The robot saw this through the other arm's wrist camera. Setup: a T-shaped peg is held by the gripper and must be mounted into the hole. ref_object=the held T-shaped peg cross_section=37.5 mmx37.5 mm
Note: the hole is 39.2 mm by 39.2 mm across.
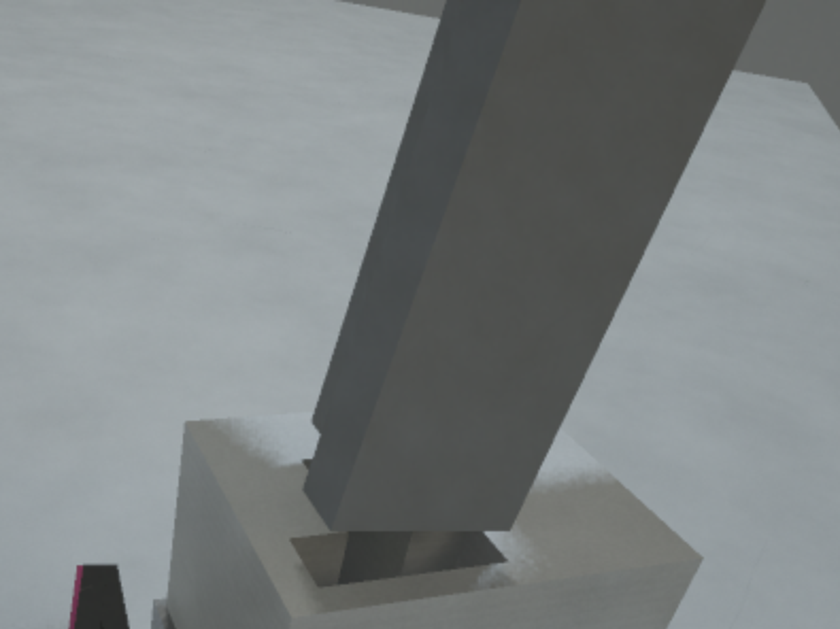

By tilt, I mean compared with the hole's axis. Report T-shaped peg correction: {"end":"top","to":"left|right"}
{"end":"top","to":"left"}
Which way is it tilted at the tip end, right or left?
left
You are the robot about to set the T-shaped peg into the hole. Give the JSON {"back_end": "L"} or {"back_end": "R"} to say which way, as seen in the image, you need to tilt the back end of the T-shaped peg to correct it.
{"back_end": "L"}
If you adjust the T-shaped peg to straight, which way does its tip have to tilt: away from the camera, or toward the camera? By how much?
Away from the camera, 4.8 degrees
